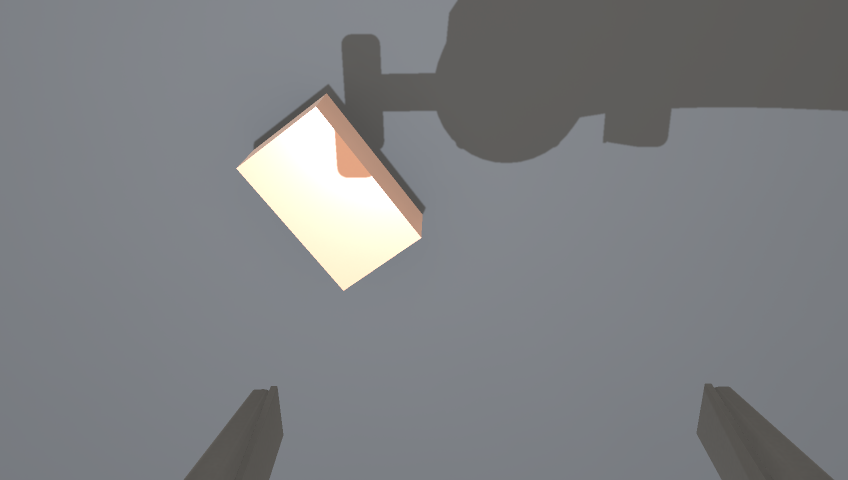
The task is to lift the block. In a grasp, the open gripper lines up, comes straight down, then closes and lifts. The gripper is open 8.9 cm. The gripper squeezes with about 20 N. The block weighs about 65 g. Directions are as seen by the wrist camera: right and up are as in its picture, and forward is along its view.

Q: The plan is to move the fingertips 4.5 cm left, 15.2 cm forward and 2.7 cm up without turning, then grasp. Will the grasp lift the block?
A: No.

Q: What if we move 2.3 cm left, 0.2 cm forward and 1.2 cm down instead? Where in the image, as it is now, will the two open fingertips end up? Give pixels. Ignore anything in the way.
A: [178, 462] and [588, 461]

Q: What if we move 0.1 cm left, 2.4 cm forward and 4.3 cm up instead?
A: [297, 212] and [655, 208]

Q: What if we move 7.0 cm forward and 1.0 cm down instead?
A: [327, 385] and [609, 383]

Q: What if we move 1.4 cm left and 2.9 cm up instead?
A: [213, 275] and [631, 270]

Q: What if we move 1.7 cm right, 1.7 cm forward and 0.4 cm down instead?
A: [367, 407] and [742, 406]
